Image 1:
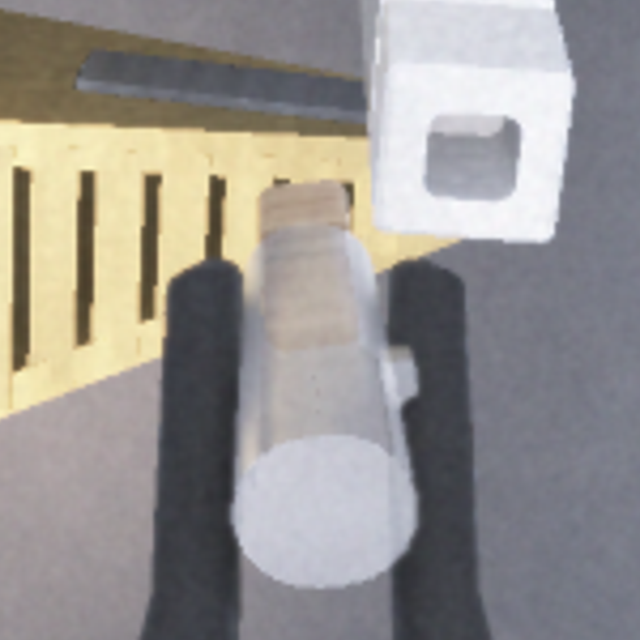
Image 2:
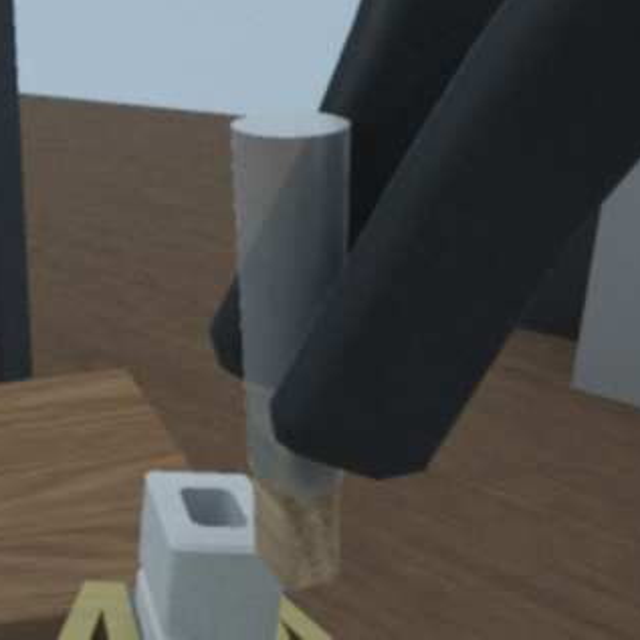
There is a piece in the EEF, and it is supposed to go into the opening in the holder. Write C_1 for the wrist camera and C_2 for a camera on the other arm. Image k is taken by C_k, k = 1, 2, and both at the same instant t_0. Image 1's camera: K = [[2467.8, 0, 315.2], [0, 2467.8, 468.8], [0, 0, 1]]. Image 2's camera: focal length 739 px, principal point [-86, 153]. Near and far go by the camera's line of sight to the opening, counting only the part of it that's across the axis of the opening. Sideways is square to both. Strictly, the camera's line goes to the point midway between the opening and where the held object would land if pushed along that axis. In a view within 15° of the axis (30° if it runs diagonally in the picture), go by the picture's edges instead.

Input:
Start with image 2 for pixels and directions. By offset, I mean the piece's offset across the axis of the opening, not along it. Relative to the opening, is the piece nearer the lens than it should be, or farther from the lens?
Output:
Nearer
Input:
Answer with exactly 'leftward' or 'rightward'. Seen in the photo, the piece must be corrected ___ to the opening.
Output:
leftward
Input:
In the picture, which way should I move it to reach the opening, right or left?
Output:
left
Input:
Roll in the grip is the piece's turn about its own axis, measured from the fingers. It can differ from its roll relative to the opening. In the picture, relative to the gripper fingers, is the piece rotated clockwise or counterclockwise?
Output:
It's rotated counterclockwise.
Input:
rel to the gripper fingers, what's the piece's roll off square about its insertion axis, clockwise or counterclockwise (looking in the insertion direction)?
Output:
counterclockwise
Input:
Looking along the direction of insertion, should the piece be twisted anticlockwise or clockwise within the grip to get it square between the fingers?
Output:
clockwise
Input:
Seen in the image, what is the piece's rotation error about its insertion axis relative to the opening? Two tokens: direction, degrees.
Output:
anticlockwise 10
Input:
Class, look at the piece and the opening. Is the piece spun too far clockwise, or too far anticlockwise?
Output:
anticlockwise
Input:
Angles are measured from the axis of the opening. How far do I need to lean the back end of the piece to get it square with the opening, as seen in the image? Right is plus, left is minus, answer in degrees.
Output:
7°
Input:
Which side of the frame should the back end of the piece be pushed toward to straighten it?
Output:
Right
